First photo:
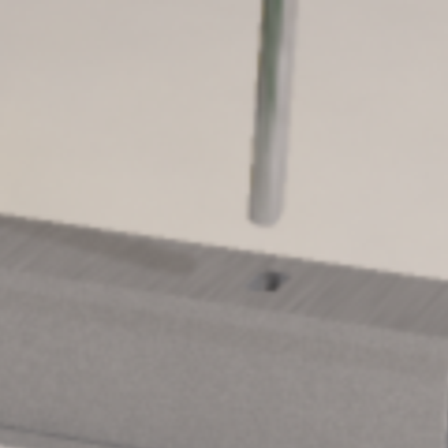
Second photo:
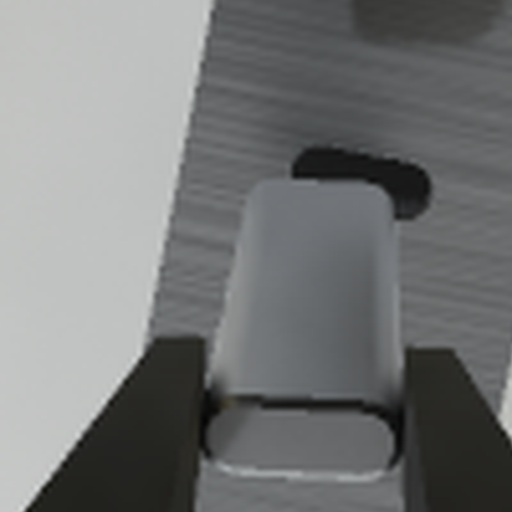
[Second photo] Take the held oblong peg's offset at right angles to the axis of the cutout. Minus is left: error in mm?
-3.7 mm
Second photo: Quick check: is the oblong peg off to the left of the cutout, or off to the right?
It's off to the left.
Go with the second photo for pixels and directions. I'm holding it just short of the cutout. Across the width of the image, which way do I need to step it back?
To the right.
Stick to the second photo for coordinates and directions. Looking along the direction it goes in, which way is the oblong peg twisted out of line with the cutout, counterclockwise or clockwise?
It's twisted 9° counterclockwise out of line.
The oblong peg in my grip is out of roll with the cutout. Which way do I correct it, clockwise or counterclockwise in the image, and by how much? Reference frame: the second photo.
Clockwise, by 9°.
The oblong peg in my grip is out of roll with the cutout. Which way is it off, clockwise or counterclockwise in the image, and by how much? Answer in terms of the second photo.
Counterclockwise, by 9°.
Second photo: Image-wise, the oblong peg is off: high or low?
High
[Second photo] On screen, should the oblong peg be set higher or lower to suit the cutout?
lower
